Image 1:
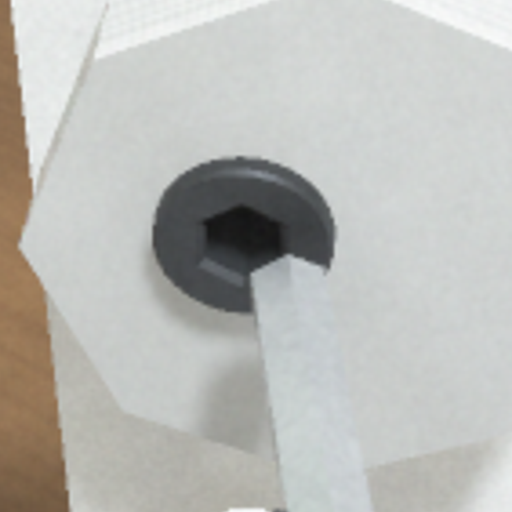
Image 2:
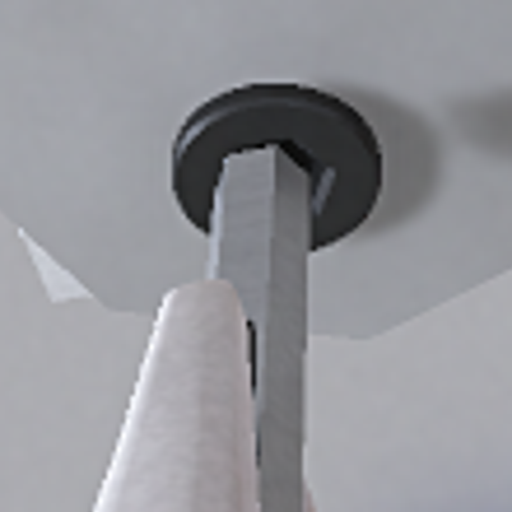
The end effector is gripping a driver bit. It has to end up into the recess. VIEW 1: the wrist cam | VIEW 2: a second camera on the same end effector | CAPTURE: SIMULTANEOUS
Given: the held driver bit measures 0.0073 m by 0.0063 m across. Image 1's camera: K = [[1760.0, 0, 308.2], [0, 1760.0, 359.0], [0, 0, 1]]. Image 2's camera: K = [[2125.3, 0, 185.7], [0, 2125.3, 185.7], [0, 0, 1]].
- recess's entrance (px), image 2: (275,182)
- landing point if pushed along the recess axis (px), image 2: (263,141)
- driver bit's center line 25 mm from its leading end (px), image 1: (324,497)
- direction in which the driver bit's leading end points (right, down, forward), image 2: [0.06, -0.52, 0.85]
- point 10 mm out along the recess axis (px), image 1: (233,319)
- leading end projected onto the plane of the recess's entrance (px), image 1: (290,249)

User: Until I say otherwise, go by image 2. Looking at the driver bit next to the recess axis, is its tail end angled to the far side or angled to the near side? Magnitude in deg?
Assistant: near side, 10.1°
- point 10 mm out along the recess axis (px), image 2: (273,272)

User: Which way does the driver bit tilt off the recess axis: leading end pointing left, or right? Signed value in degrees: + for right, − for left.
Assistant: 0.8
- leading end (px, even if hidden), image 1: (287,283)

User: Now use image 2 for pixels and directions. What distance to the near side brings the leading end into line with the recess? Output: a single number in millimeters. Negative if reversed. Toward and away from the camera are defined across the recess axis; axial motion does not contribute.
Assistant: -4.1

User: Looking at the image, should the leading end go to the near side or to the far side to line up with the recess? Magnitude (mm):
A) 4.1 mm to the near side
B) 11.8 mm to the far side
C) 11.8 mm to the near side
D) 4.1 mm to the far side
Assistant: D

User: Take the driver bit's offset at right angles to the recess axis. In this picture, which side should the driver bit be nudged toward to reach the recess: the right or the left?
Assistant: It should be nudged toward the right.

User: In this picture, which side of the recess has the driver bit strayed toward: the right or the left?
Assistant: It has strayed toward the left.

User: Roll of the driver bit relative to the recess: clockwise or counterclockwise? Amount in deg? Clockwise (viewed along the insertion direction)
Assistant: 0.0°
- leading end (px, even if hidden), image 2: (262,183)
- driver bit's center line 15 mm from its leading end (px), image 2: (255,297)
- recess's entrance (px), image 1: (242,246)

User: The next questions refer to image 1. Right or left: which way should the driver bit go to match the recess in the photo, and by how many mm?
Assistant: Left, 4.2 mm
